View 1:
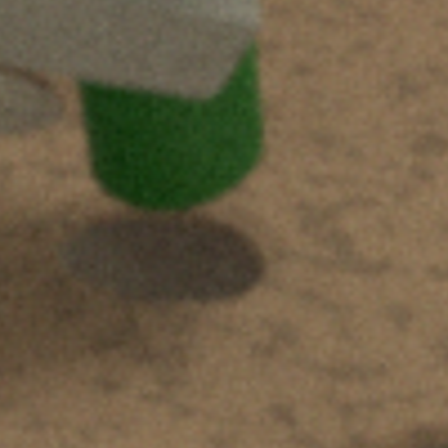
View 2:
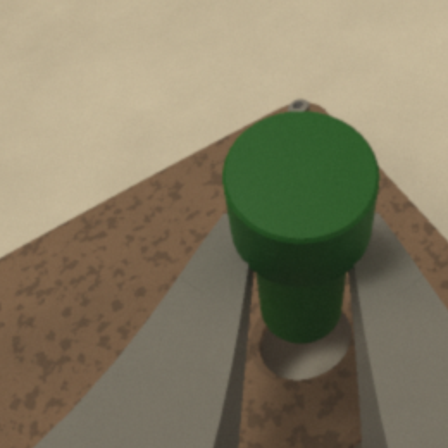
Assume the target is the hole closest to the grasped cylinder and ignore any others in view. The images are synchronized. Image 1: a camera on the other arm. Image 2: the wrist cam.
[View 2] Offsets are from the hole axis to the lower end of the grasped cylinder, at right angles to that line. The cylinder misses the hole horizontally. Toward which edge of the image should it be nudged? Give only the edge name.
left
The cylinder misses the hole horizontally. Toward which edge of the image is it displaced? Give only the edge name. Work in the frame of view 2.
right
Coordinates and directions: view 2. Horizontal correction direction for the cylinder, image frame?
left
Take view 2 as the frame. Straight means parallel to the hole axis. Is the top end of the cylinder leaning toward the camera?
Yes
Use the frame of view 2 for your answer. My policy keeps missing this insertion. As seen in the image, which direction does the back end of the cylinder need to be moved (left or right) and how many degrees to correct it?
Left, 9 degrees
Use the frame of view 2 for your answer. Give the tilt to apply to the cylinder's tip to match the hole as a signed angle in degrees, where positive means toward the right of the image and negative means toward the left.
+9°
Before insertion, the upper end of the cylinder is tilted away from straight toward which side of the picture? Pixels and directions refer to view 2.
Right
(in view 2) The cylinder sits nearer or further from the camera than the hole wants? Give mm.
Nearer, 1 mm.
